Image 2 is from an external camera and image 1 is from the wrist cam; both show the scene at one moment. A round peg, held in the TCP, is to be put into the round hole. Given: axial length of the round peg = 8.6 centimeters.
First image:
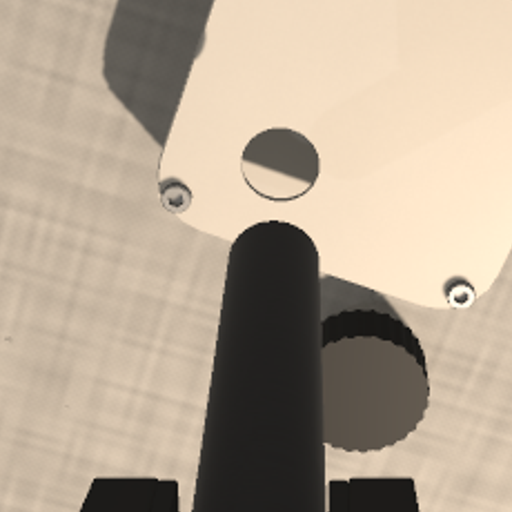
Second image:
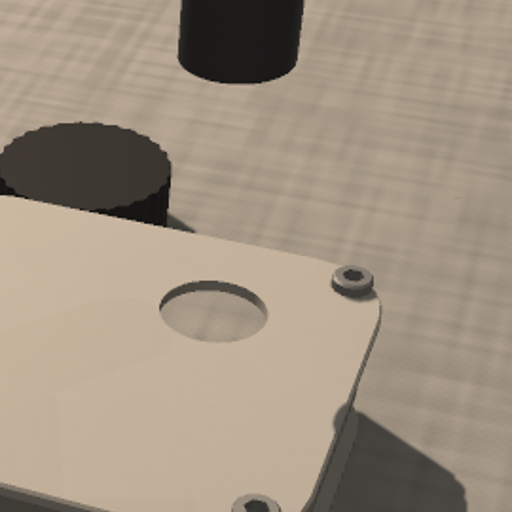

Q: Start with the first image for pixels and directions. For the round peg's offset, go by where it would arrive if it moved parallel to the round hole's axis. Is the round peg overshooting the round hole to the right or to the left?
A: right
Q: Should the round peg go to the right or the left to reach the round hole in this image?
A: The left
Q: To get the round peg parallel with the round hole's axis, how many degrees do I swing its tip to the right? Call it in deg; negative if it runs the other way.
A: 1
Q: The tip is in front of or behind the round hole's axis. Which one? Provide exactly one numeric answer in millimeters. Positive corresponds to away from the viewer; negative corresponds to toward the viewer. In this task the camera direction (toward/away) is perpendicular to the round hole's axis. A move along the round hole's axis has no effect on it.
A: 3
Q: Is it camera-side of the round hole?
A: No.
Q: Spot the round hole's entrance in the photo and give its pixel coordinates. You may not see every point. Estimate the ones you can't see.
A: (280, 165)
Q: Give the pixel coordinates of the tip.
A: (273, 262)
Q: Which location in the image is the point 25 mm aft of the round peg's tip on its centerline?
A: (269, 339)
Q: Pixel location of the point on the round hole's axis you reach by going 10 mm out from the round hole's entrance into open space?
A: (277, 184)
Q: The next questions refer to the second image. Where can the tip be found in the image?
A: (237, 56)
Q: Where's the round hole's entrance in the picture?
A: (213, 310)
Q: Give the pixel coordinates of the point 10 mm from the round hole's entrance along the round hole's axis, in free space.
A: (221, 248)
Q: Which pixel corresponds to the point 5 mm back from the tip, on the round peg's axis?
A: (240, 18)
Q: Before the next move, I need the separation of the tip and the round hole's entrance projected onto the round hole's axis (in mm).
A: 36 mm
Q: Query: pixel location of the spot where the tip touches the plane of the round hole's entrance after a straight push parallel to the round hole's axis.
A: (208, 297)
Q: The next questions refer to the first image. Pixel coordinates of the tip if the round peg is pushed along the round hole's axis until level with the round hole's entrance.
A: (283, 181)
